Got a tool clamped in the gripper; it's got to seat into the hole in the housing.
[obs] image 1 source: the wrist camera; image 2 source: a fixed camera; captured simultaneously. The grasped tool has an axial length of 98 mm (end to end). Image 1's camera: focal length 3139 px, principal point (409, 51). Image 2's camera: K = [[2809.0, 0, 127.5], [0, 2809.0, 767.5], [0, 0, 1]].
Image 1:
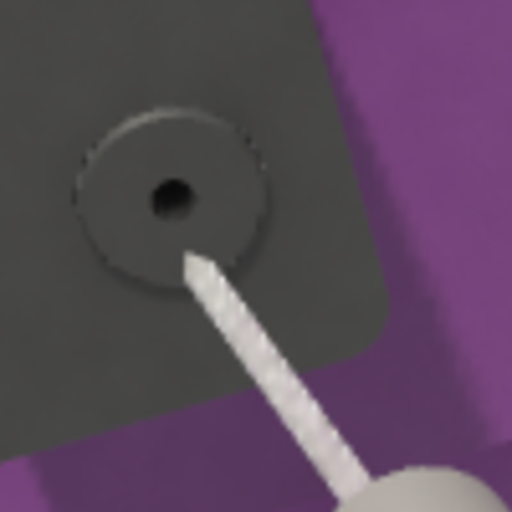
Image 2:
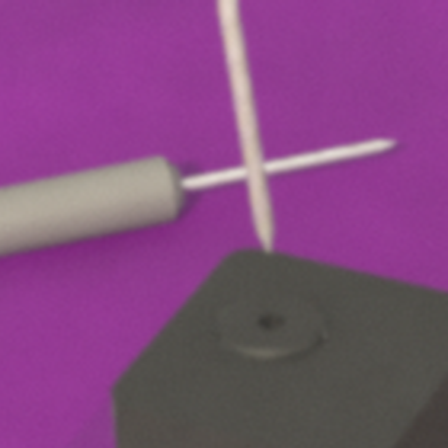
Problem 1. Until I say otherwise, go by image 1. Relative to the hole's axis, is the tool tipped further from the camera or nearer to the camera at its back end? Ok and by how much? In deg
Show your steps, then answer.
Tip at (187, 255)
30 mm back along its center line: (354, 487)
If it were straight, that would be at (250, 492)
The difference has a component of 27.7 px further from the camera
At about 18.35 px/mm, that's 27.7 / 18.35 = 1.5 mm
Its back end leans asin(1.5 / 30) = 3° that way, so its tip points nearer to the camera
=> further, 3°

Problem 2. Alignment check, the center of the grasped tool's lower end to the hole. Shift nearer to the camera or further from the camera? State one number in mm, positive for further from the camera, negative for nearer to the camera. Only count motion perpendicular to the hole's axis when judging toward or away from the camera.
0.0
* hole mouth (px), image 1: (173, 200)
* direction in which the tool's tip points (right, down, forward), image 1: [-0.33, -0.32, 0.89]
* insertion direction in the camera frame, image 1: [-0.17, -0.32, 0.93]
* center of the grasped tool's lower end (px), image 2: (269, 251)
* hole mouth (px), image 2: (271, 321)
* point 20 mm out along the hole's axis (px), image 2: (265, 153)
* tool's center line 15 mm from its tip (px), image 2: (246, 115)
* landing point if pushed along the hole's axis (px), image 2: (271, 321)
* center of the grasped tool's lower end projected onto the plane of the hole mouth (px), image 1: (173, 201)
